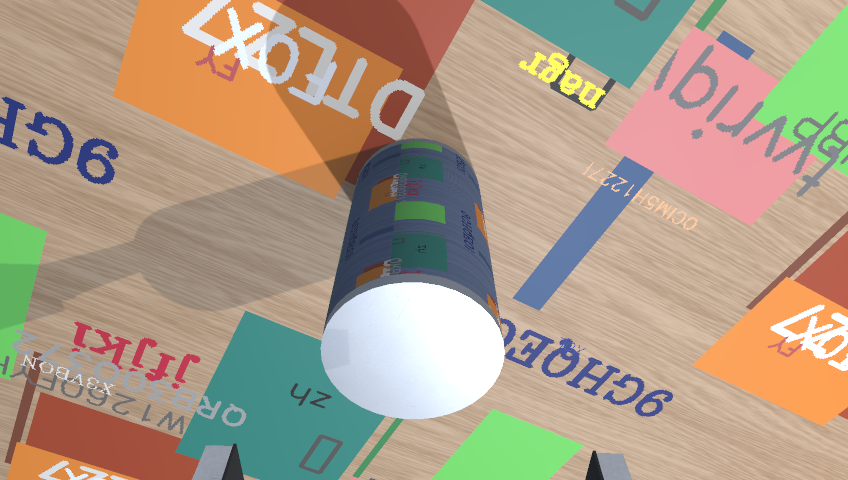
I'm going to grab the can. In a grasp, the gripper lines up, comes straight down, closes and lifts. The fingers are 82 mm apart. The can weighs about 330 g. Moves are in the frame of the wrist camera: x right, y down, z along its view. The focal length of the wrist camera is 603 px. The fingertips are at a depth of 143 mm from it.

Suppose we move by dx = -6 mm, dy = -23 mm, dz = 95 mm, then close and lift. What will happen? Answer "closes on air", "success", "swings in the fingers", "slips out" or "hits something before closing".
success
